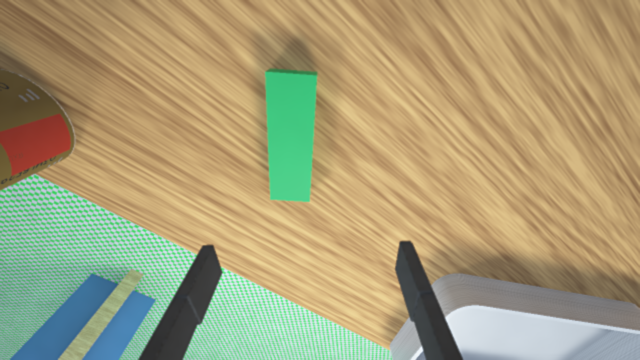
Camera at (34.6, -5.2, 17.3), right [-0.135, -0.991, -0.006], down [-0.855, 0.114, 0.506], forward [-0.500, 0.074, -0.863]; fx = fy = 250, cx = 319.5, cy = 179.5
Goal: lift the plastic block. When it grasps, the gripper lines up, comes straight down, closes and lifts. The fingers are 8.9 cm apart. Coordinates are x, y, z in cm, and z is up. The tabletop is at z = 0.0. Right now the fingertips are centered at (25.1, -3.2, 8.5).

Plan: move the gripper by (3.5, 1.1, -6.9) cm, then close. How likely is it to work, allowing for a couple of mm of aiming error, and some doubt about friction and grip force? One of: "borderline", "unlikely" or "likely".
borderline

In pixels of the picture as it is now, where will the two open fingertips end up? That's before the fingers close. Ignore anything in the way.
(220, 144) and (353, 140)

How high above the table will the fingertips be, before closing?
1.6 cm
